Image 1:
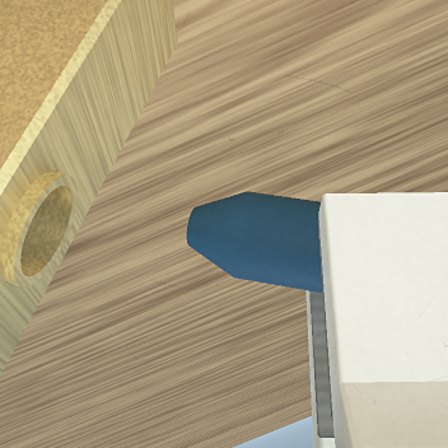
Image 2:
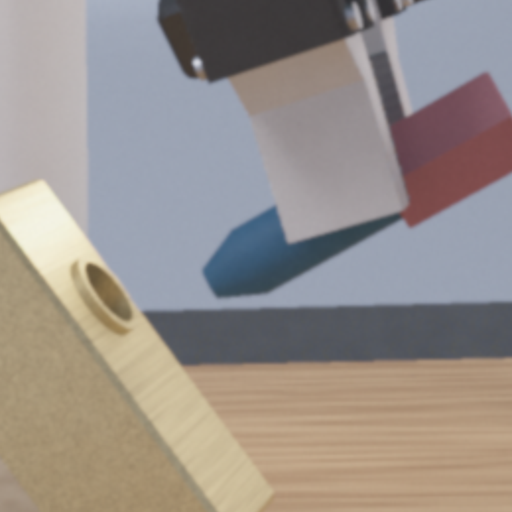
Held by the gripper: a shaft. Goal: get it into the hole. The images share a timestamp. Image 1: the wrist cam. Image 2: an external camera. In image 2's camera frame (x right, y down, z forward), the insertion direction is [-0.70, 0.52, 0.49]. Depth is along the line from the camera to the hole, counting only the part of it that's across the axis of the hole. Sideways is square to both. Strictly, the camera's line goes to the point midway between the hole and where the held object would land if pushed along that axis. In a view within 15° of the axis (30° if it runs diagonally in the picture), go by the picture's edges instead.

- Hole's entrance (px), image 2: [108, 291]
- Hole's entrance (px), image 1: [47, 230]
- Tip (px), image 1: [193, 226]
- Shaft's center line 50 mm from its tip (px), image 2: [450, 149]
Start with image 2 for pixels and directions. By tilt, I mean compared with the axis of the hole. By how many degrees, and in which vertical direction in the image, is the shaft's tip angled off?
8° up
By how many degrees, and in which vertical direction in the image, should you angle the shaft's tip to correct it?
8° down
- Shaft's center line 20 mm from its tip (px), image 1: [310, 244]
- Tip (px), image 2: [210, 284]
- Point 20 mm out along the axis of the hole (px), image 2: [186, 231]
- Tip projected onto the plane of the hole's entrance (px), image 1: [88, 189]
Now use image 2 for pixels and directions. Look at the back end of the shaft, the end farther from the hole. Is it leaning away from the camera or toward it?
Away
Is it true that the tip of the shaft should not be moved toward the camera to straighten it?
Yes
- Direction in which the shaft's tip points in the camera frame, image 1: [-0.97, -0.10, 0.23]
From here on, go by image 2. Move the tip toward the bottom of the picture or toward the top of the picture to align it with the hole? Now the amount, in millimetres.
Up, 11 mm
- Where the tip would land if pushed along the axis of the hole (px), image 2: [131, 342]
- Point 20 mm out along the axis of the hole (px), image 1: [164, 273]
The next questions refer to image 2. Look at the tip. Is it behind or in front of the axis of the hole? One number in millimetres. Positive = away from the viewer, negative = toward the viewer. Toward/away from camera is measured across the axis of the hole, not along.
-7
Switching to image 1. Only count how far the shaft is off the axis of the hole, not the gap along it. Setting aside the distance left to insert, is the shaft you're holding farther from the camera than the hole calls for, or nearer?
Farther
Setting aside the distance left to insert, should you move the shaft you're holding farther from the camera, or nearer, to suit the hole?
Nearer
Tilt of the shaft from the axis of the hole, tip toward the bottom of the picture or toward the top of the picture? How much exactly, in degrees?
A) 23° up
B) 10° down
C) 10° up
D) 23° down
B
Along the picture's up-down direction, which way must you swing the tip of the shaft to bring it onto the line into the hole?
Upward
